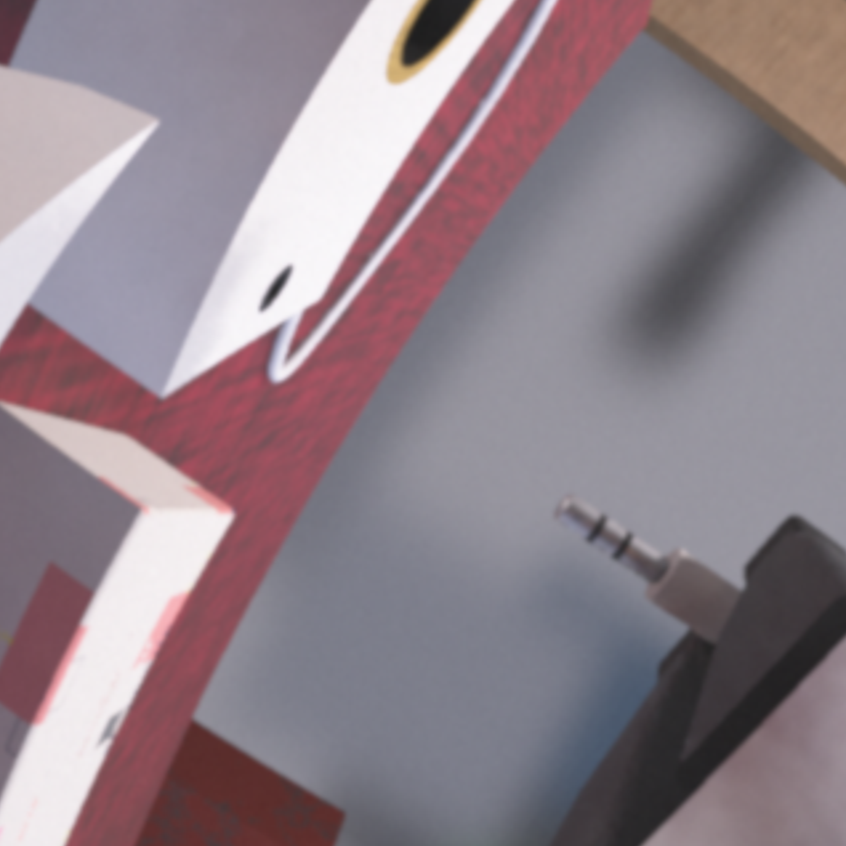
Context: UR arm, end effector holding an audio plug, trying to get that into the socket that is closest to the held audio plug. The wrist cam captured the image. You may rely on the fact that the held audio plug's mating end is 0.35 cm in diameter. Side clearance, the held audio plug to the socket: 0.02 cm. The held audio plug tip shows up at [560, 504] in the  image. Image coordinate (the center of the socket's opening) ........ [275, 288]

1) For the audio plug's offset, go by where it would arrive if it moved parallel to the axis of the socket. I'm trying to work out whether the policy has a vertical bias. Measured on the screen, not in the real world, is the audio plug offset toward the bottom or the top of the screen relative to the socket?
Bottom
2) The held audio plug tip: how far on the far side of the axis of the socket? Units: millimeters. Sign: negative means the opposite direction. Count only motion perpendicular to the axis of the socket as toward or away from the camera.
0
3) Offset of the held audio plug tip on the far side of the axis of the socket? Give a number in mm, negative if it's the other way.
0
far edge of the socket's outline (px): [279, 291]
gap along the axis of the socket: 40 mm
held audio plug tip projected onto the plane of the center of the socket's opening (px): [265, 305]
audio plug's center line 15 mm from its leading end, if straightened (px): [669, 578]
